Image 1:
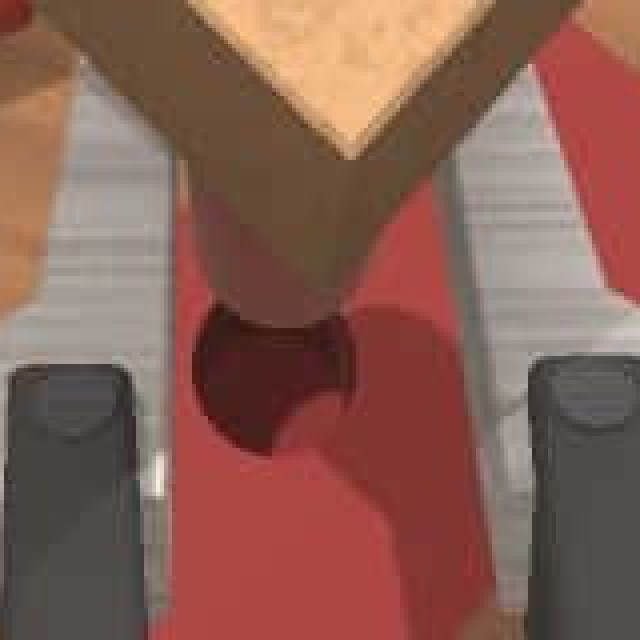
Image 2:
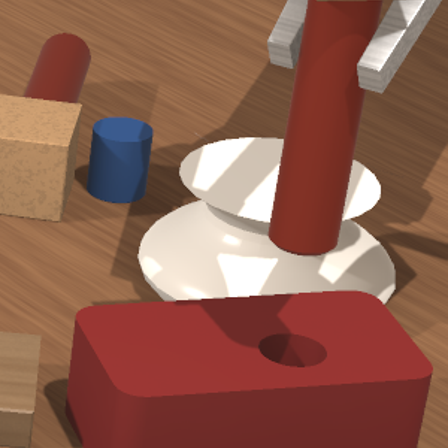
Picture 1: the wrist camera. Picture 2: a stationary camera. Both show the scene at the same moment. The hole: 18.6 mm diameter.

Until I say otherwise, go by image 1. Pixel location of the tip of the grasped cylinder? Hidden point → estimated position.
(283, 231)
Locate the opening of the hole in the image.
(274, 364)
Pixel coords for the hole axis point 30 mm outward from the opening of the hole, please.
(279, 301)
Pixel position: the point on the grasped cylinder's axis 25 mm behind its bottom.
(290, 166)
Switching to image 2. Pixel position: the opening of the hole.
(292, 350)
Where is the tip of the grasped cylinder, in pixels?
(301, 243)
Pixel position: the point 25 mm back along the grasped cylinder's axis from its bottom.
(317, 156)
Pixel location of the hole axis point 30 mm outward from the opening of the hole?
(309, 252)
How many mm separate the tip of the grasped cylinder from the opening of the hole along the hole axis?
34.9 mm
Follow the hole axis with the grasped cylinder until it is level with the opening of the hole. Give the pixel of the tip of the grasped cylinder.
(282, 357)
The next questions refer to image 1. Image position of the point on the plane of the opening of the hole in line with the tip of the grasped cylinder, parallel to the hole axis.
(276, 312)
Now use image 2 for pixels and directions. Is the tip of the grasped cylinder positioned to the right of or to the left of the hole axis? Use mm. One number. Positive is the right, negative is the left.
-2.3
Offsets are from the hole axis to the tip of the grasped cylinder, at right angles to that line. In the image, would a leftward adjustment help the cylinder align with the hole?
No
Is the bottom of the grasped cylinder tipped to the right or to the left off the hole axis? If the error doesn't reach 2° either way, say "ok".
ok
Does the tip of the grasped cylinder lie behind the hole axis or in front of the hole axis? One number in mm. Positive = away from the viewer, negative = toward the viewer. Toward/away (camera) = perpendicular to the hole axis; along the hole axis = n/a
-4.9
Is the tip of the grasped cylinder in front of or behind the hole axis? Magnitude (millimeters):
4.9 mm in front
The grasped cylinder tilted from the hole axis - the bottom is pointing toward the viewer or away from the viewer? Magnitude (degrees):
2° toward
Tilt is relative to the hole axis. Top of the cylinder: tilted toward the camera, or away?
Away
